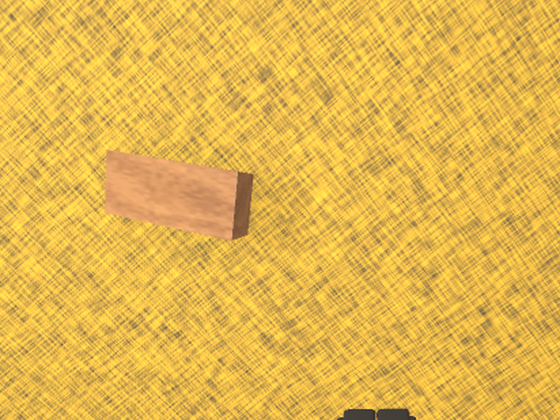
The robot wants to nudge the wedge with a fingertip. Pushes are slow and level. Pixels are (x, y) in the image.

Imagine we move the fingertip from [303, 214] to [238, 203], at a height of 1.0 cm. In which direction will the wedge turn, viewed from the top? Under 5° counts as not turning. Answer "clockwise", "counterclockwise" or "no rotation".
no rotation
